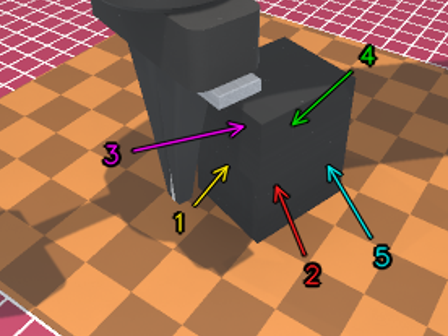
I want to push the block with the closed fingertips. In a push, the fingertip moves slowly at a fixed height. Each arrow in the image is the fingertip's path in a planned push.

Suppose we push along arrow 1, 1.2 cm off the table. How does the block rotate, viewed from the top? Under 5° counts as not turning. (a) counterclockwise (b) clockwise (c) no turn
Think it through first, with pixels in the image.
The push goes from (194, 205) to (226, 166).
In the image, it goes mostly up.
The center of mass is at (271, 136). Projected to the push's height, it's at (269, 174).
The push's line passes left of the center of mass.
Pushing up, left of the center of mass, turns it clockwise.
Answer: b
